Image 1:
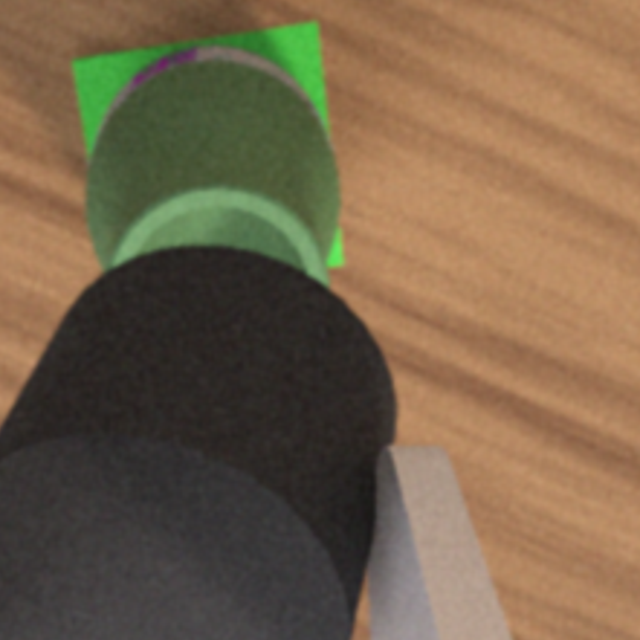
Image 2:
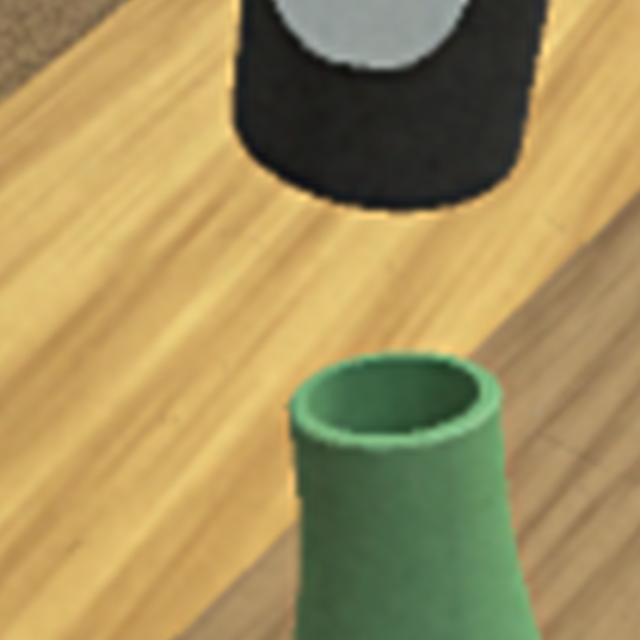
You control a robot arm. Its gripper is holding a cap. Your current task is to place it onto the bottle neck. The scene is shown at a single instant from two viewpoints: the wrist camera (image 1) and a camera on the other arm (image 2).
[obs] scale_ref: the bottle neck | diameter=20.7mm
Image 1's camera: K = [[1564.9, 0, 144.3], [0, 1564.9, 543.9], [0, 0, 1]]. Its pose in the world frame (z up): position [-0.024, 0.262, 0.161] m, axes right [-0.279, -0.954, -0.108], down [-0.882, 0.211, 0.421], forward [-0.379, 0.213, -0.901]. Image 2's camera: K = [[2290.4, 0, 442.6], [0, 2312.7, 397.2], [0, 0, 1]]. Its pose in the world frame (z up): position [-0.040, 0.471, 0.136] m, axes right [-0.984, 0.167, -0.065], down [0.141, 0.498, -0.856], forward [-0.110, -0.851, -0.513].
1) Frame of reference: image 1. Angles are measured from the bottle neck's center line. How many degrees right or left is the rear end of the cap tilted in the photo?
13° left.

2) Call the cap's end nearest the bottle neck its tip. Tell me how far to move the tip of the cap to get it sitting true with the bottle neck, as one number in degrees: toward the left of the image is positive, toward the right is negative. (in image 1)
13°

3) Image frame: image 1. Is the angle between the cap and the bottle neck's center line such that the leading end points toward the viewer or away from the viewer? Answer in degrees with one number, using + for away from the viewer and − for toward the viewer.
-13

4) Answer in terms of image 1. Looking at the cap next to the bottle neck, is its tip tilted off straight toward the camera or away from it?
Its tip is tilted off toward the camera.

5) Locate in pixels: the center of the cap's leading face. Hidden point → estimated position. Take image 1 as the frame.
(219, 404)

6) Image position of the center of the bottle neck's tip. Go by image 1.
(217, 299)

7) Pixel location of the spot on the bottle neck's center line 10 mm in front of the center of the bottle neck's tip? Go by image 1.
(218, 330)

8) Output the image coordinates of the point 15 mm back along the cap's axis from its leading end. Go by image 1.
(174, 521)

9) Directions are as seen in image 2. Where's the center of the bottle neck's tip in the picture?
(393, 394)

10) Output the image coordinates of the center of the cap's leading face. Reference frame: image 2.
(376, 126)

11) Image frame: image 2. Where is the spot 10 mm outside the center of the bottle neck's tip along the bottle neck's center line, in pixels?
(385, 299)

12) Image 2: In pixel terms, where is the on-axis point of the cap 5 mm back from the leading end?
(383, 80)

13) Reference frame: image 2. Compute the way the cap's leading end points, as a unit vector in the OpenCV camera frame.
[-0.14, 0.75, 0.64]

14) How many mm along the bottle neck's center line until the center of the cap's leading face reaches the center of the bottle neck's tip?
27.2 mm

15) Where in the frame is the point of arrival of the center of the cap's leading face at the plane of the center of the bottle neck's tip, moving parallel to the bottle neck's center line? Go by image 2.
(399, 395)

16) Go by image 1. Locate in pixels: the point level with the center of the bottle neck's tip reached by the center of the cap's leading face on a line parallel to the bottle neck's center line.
(215, 305)
